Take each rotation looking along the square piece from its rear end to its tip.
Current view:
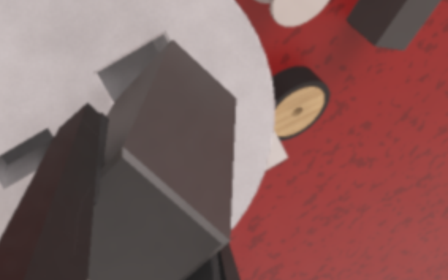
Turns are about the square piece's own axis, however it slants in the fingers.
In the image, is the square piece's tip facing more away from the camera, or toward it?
away
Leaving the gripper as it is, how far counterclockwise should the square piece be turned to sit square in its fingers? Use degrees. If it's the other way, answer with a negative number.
-6
